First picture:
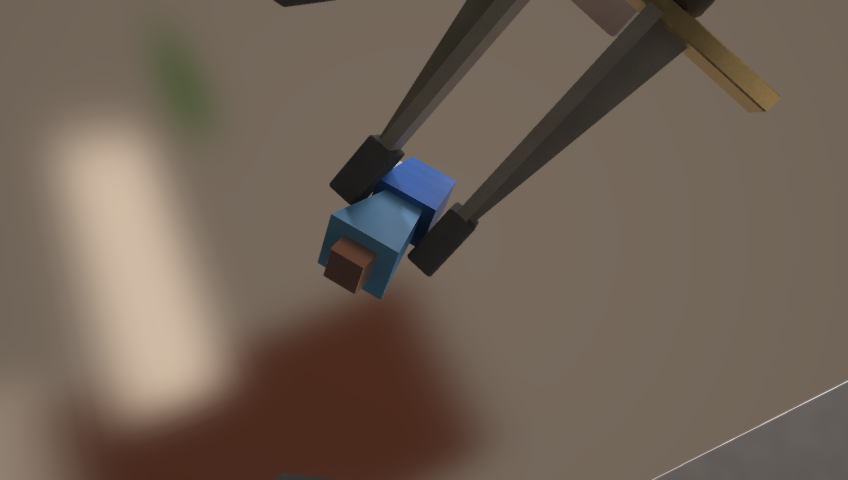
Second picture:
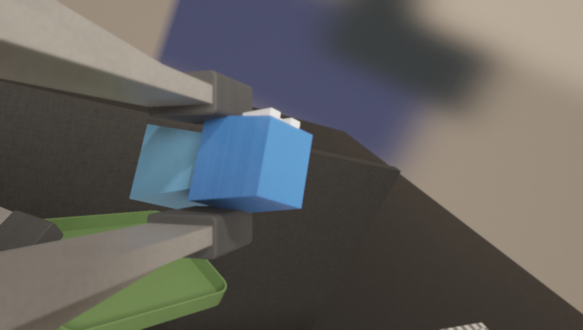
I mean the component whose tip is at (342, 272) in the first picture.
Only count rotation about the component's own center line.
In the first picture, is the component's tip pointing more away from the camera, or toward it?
toward
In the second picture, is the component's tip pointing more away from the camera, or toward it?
away
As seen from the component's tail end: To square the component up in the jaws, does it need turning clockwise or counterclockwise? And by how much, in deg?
counterclockwise, 15°
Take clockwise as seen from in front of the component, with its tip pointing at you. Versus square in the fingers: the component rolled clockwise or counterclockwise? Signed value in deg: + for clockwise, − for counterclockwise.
-15
